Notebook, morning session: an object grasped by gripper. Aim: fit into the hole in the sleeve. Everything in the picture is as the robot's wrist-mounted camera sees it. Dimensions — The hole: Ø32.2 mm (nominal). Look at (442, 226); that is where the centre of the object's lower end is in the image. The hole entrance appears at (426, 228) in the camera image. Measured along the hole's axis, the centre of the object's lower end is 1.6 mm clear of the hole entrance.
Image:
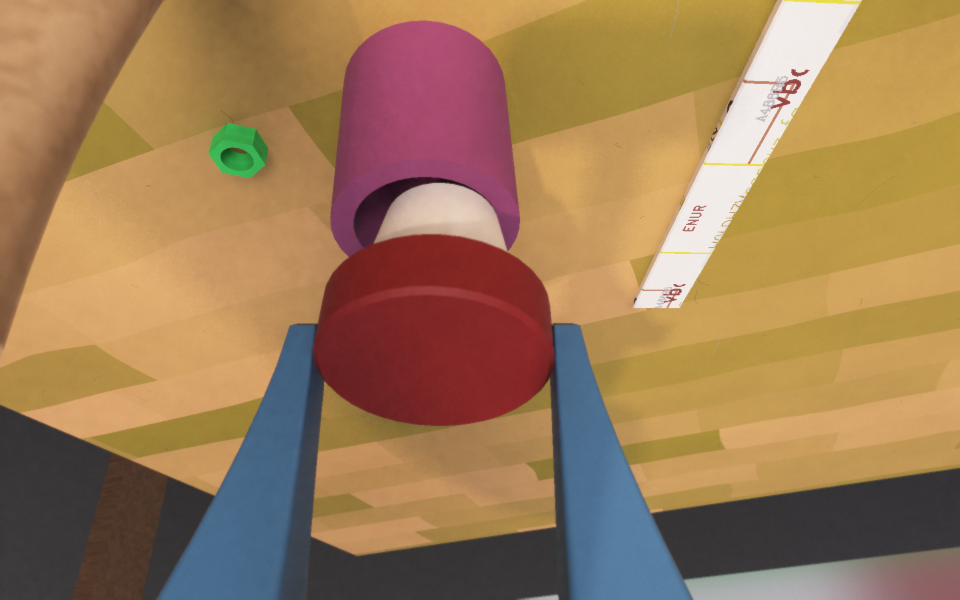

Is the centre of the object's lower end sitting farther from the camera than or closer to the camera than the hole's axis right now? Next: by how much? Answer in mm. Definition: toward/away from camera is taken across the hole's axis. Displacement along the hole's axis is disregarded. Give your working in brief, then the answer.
Leading end at (442, 226), hole at (426, 228)
Gap along the axis ≈ 1.6 mm
Pushed straight in, it lands at (442, 221)
Its miss has a component of 6.7 px closer to the camera
Scale that way ≈ 2.94 px/mm
Offset = 6.7 / 2.94 = 2.3 mm
So: closer, 2.3 mm

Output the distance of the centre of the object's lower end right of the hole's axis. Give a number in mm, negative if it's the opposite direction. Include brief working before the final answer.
Leading end at (442, 226), hole at (426, 228)
Gap along the axis ≈ 1.6 mm
Pushed straight in, it lands at (442, 221)
Its miss has a component of 15.9 px right
Scale that way ≈ 4.5 px/mm
Offset = 15.9 / 4.5 = 3.5 mm
So: 3.5

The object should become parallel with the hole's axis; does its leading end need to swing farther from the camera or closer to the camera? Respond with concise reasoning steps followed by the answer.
If it were straight, the object would be seen about 50° from end-on
It's seen about 44° from end-on
Its tail end leans 50 - 44 = 6° closer to the camera, so its leading end points farther from the camera
So: closer

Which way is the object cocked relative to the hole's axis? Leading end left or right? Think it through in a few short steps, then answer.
Leading end at (442, 226)
30 mm back along its center line: (436, 336)
If it were straight, that would be at (445, 344)
The difference has a component of 8.9 px left
At about 5.19 px/mm, that's 8.9 / 5.19 = 1.7 mm
Its tail end leans asin(1.7 / 30) = 3° that way, so its leading end points right
So: right

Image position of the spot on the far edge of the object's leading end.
(441, 265)

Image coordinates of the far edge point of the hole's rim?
(427, 270)

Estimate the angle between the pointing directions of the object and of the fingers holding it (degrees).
15°

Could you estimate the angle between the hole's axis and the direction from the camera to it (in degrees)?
50°

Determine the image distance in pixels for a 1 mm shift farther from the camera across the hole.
2.9

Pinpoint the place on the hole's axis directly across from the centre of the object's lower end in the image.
(426, 233)
